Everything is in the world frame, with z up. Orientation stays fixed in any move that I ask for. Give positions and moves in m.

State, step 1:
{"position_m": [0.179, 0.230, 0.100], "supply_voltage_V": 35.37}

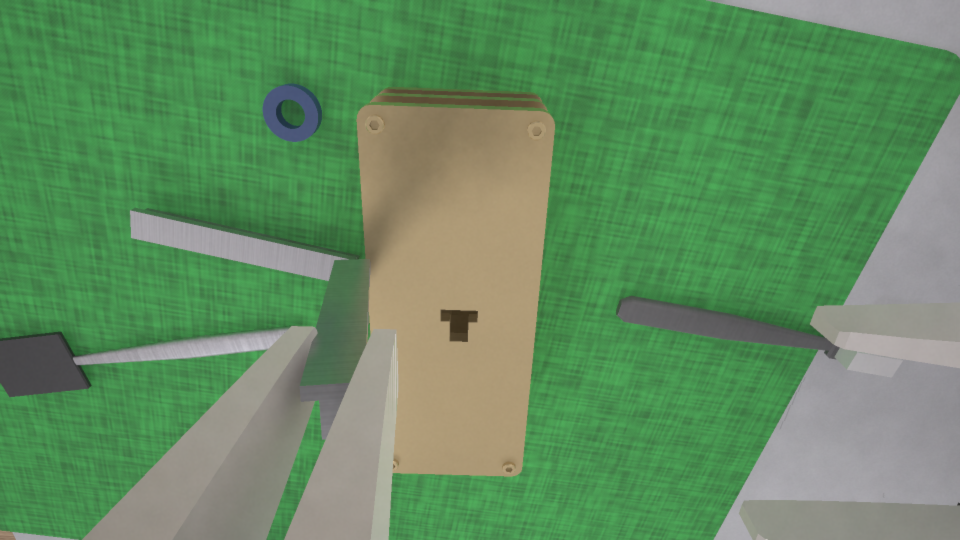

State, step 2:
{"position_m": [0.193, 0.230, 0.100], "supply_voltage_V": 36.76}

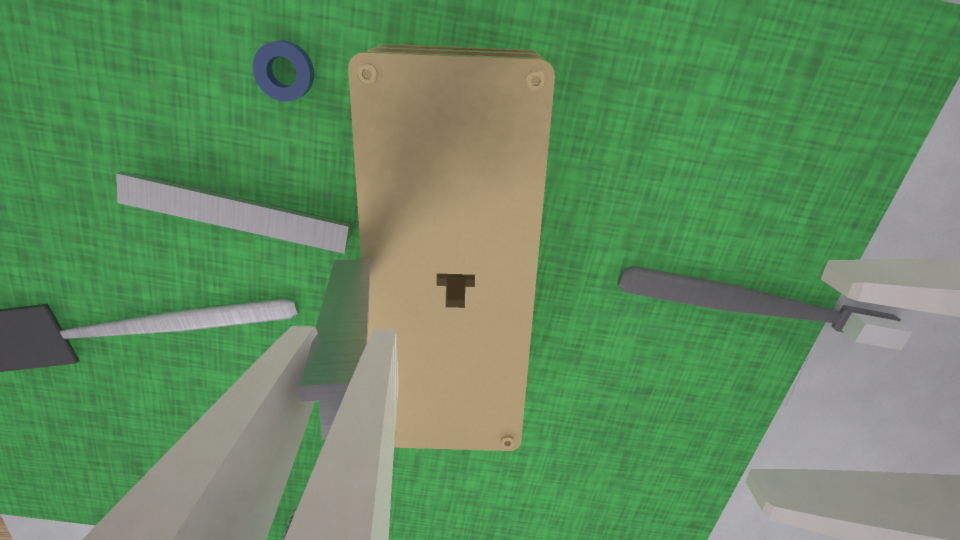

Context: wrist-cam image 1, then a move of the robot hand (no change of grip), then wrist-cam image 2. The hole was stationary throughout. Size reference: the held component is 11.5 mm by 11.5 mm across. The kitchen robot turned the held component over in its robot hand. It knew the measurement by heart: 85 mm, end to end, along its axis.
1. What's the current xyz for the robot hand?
[0.193, 0.230, 0.100]
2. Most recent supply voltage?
36.76 V
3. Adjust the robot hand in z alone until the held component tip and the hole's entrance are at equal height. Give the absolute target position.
[0.193, 0.230, 0.098]
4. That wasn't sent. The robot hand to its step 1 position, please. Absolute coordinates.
[0.179, 0.230, 0.100]
